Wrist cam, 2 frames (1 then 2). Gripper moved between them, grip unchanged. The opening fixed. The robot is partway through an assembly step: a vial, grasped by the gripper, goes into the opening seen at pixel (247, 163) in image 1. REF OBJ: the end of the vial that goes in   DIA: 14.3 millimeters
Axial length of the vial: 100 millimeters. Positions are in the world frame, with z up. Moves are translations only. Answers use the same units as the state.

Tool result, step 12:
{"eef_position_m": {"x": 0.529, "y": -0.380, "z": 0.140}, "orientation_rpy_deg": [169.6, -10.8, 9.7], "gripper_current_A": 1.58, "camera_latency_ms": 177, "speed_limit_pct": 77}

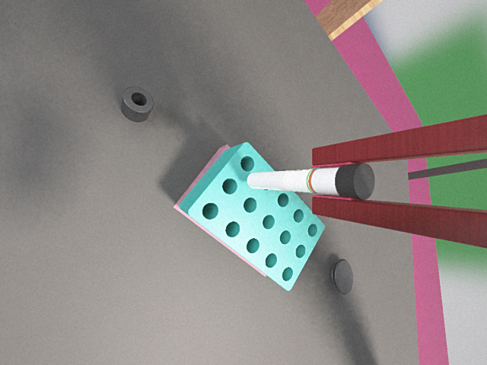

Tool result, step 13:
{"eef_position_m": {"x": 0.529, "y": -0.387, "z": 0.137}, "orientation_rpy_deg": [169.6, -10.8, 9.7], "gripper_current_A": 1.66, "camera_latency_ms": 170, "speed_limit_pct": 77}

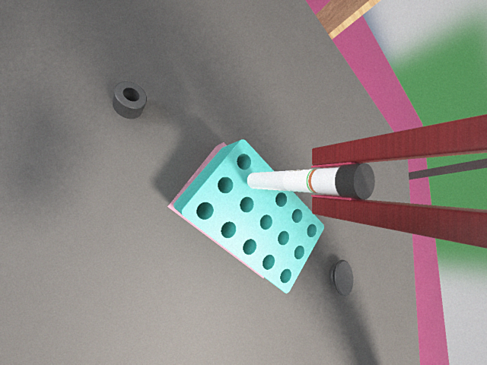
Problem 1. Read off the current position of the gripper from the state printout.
{"x": 0.529, "y": -0.387, "z": 0.137}
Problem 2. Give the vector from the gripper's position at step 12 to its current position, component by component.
{"x": 0.000, "y": -0.007, "z": -0.003}
